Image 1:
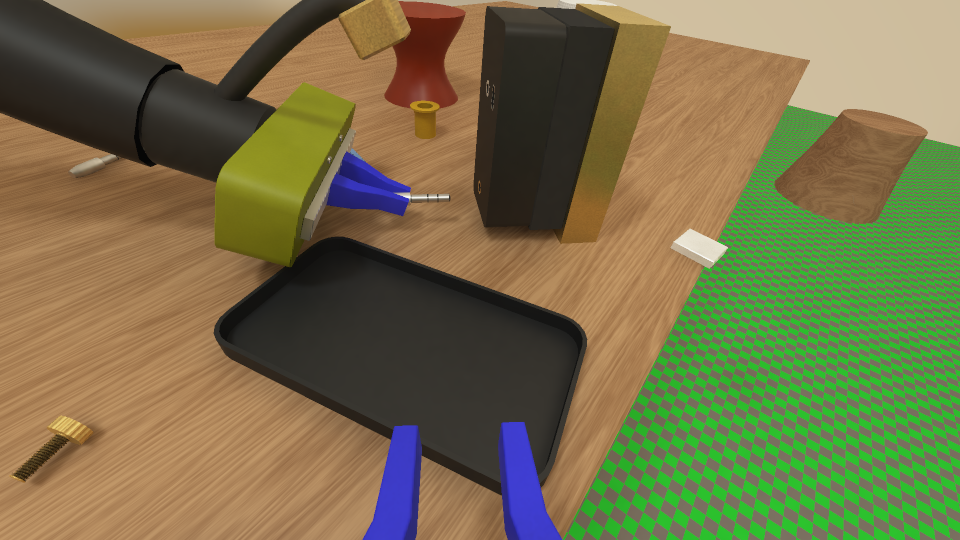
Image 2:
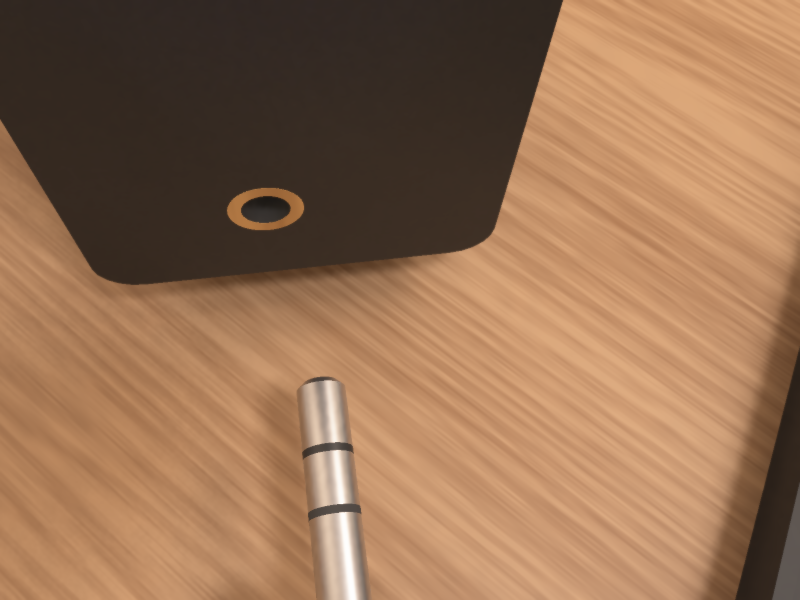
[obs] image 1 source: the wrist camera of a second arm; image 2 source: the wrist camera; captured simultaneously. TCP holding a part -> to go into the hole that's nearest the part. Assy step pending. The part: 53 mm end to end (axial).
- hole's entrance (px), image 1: [479, 187]
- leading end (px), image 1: [450, 197]
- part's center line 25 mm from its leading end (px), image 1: [417, 198]
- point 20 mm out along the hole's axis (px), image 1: [453, 187]
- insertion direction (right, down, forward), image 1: [0.98, -0.06, 0.17]
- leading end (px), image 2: [320, 382]
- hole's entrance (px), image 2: [265, 209]
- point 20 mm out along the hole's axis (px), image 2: [277, 345]
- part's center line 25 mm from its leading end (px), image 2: [342, 583]
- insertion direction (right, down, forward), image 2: [-0.15, -0.89, 0.43]
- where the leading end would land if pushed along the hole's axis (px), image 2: [303, 228]
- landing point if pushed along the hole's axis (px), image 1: [479, 197]
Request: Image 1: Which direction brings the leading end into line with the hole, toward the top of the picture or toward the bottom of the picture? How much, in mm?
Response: up, 7.4 mm
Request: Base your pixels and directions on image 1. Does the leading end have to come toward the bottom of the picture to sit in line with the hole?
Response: no
